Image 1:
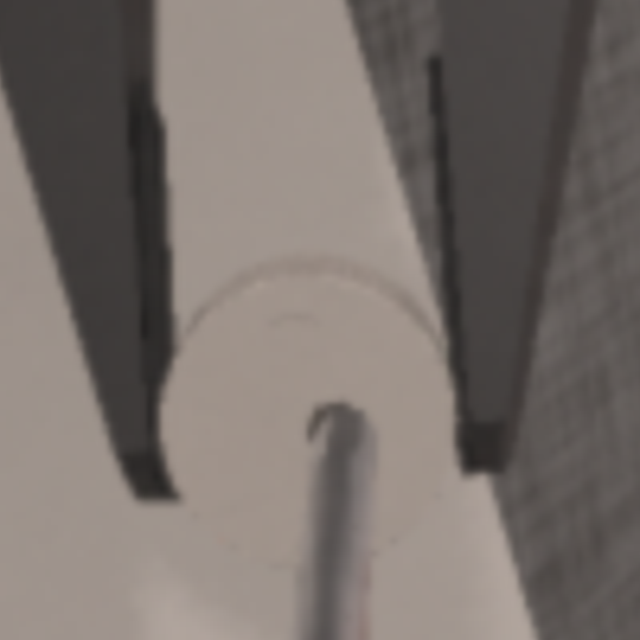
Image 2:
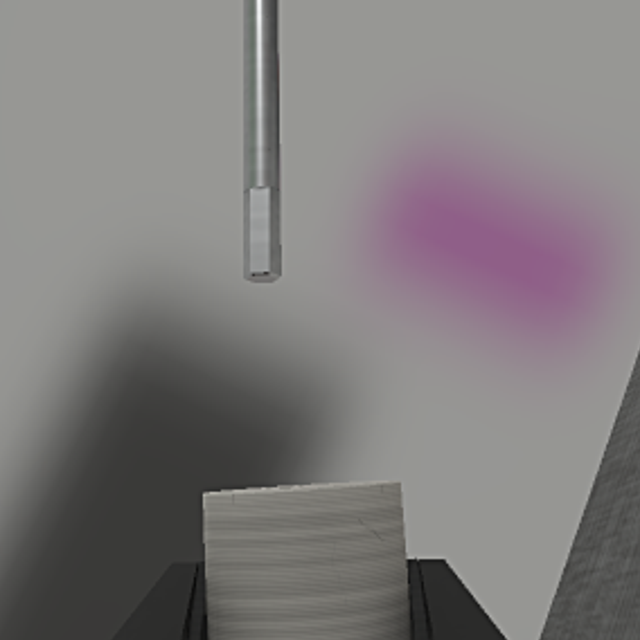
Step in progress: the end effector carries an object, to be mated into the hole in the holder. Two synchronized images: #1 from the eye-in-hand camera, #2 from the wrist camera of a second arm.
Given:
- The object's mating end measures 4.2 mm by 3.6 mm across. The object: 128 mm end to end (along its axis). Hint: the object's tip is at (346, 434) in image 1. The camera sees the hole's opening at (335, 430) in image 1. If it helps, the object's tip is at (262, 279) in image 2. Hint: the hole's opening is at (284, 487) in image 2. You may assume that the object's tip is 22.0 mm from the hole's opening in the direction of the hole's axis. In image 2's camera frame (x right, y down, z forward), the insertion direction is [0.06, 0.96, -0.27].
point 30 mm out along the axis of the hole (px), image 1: (332, 503)
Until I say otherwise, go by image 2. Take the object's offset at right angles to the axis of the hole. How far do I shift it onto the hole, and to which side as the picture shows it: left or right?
1.3 mm to the right
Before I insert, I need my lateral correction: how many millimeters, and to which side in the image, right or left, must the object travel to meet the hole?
1.3 mm, right
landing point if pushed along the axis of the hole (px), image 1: (348, 386)
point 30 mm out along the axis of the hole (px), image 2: (270, 212)
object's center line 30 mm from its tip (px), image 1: (333, 586)
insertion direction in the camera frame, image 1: [-0.02, -0.21, 0.98]
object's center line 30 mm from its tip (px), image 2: (261, 34)
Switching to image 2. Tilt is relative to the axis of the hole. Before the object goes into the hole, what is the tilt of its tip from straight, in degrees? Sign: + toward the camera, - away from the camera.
+8°
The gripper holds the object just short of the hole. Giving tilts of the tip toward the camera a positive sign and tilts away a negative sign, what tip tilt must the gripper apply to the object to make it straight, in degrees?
-8°
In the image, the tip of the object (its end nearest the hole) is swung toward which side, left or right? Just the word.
left
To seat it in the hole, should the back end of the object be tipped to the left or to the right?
left
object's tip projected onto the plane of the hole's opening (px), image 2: (272, 489)
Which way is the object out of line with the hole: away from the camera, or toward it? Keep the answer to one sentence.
It is out of line toward the camera.
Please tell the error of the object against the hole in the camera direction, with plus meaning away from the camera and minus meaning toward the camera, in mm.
-3.0 mm
